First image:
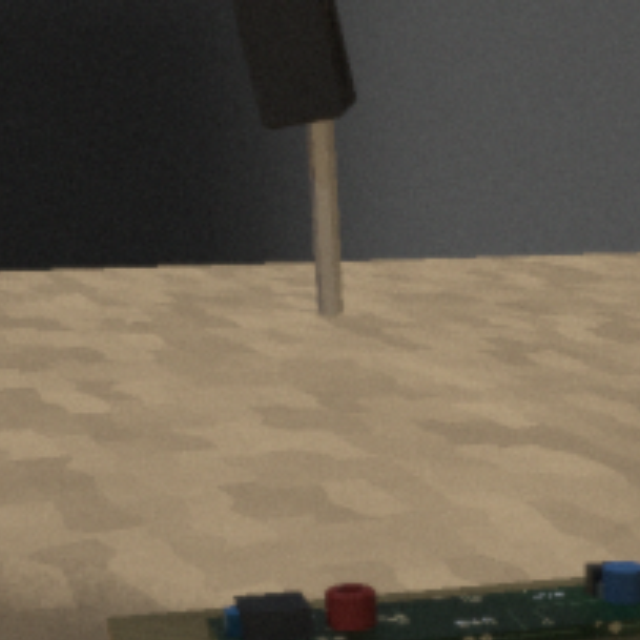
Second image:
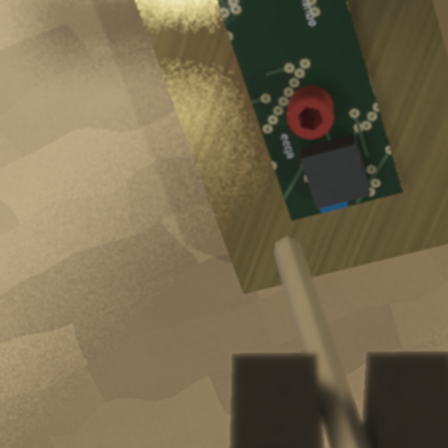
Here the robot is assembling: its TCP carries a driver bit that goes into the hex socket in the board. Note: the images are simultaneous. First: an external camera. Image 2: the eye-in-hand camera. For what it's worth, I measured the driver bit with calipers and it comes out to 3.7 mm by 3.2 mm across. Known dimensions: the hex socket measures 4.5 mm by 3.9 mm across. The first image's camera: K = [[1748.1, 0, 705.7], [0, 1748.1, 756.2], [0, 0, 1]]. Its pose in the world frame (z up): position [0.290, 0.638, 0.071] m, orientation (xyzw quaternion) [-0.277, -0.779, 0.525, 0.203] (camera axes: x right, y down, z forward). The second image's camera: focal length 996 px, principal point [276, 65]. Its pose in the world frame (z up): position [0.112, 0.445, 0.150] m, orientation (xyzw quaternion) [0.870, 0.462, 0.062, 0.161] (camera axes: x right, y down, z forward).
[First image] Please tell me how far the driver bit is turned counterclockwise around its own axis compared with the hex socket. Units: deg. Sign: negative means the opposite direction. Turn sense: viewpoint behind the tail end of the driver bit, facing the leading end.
-17.4
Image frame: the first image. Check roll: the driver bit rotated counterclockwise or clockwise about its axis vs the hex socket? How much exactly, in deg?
17.4° clockwise
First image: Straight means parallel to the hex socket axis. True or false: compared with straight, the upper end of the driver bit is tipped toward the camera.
True
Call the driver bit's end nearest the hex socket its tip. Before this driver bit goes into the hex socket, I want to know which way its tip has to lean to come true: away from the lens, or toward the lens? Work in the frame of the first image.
Toward the lens
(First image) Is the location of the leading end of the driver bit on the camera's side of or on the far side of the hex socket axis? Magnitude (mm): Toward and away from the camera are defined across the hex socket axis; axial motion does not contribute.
2.7 mm to the far side
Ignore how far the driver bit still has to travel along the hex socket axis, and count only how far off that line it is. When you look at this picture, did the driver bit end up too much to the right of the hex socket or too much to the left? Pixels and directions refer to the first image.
left
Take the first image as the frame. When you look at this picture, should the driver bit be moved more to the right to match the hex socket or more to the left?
right
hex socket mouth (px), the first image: [350, 589]
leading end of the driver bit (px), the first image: [330, 313]
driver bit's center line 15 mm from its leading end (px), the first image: [324, 209]
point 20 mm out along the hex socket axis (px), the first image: [343, 459]
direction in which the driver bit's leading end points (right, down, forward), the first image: [-0.06, 0.85, 0.53]
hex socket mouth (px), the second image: [310, 118]
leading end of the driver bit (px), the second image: [286, 248]
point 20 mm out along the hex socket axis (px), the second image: [308, 170]
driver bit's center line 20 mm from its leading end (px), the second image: [315, 337]
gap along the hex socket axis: 40.7 mm
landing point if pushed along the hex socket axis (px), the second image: [294, 124]
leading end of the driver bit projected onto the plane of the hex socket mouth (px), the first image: [344, 584]
